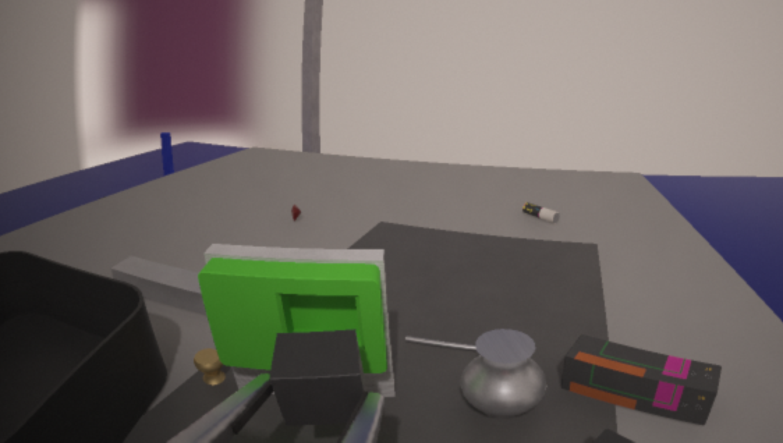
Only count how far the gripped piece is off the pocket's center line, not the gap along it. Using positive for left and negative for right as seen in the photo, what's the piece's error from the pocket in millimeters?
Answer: -3.2 mm
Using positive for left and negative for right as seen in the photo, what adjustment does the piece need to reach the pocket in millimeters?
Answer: +3.2 mm
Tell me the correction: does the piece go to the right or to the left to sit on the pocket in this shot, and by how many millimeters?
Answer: To the left, 3.2 millimeters
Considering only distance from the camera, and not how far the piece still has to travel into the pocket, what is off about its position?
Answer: It is too far from the camera
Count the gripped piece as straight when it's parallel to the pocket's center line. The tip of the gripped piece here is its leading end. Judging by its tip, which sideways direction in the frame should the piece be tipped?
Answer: Right
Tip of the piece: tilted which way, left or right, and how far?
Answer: 5.6° to the left
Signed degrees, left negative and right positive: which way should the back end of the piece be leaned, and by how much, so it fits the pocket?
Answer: -5.6°
